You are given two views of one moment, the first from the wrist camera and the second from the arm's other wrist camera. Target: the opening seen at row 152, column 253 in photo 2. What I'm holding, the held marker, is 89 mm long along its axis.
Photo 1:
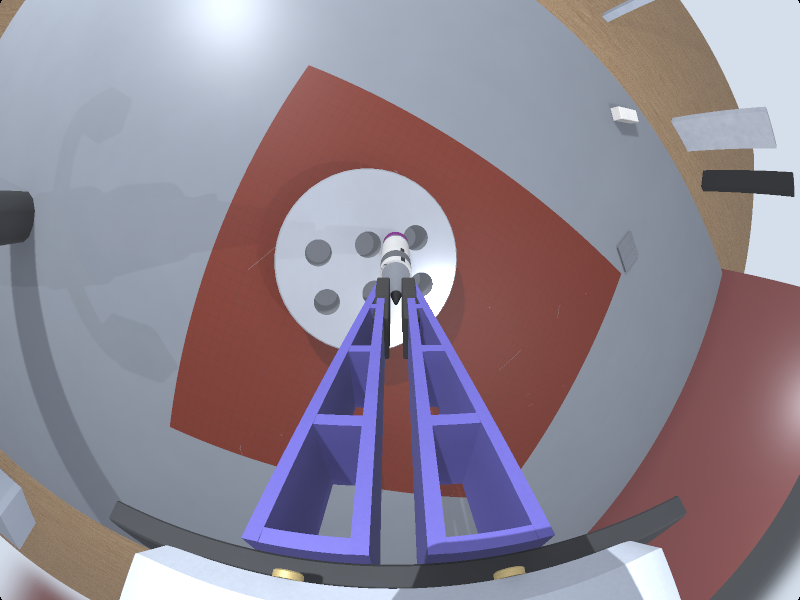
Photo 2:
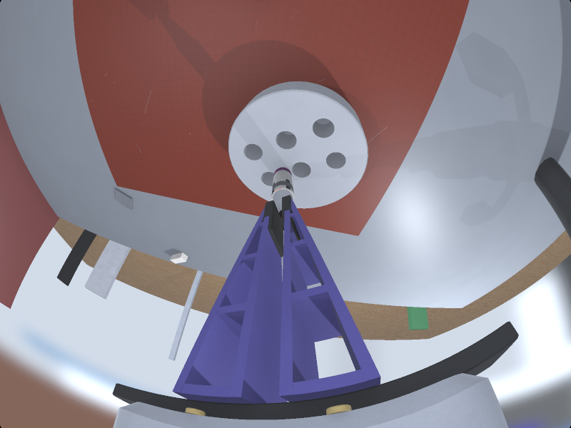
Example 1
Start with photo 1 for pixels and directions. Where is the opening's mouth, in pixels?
(421, 284)
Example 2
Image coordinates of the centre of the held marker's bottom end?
(395, 243)
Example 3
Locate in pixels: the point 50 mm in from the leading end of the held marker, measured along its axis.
(395, 270)
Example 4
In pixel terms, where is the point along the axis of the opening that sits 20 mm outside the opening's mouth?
(430, 289)
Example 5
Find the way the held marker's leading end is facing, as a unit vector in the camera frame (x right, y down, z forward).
[-0.01, -0.47, 0.88]
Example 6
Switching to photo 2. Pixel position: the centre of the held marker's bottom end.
(282, 175)
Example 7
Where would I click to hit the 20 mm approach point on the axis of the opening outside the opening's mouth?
(247, 163)
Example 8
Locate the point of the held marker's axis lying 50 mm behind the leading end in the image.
(282, 195)
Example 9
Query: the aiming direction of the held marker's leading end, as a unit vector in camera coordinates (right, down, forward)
[-0.01, -0.47, 0.88]
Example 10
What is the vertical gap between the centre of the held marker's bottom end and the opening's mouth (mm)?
3 mm
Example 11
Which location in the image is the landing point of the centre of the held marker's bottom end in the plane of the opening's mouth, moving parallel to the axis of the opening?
(283, 173)
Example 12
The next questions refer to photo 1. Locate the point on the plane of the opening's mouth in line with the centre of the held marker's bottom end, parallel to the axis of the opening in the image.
(394, 243)
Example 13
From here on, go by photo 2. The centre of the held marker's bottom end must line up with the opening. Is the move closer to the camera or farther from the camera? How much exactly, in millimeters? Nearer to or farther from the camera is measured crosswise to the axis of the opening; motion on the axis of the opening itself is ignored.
Closer, 13 mm
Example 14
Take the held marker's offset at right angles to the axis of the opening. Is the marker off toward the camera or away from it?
away
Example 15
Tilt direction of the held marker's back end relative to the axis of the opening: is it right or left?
Right
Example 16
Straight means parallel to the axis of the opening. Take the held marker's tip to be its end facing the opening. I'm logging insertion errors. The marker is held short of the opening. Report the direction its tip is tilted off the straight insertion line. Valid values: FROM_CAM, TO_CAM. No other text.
FROM_CAM
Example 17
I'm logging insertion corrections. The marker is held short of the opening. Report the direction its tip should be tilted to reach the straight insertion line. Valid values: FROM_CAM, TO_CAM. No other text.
TO_CAM
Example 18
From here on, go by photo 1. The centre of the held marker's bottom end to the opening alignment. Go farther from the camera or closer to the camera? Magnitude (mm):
Farther, 30 mm
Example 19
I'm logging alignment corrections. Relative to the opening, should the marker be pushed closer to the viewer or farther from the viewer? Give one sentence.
It should be pushed farther from the viewer.
